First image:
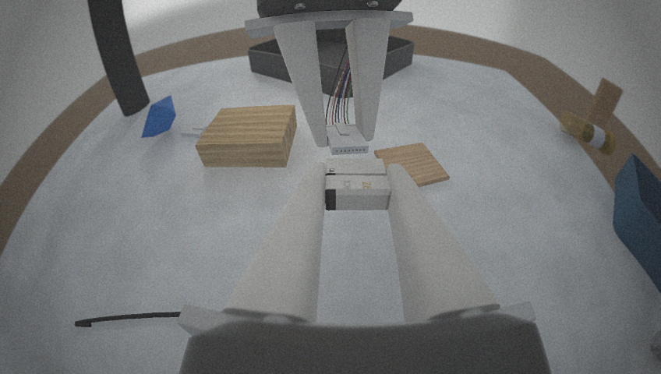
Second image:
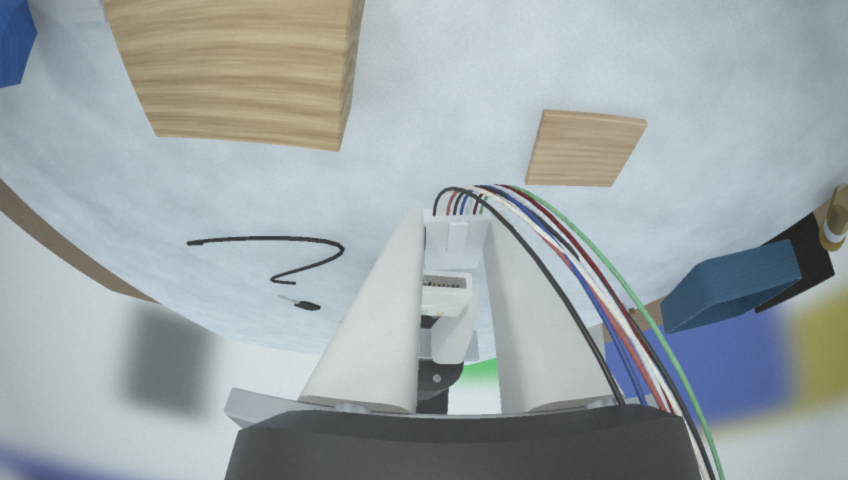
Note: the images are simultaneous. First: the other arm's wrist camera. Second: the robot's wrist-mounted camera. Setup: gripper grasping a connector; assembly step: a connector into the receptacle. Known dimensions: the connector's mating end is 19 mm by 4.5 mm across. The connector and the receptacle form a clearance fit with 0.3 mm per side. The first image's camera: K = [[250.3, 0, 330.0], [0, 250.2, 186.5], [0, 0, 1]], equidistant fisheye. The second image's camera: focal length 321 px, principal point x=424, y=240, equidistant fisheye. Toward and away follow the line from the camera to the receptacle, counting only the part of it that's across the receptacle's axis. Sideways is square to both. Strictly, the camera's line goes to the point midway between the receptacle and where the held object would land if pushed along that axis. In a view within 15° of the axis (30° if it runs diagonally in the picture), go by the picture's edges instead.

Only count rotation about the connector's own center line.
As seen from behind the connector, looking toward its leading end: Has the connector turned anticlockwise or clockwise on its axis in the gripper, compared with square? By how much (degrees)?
5° anticlockwise
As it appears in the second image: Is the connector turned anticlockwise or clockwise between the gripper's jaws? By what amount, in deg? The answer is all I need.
5° anticlockwise
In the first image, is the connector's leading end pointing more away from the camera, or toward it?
Toward
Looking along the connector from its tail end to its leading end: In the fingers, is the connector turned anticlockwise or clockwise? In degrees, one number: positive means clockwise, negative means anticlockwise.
-5
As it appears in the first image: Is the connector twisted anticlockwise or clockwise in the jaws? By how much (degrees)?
5° clockwise
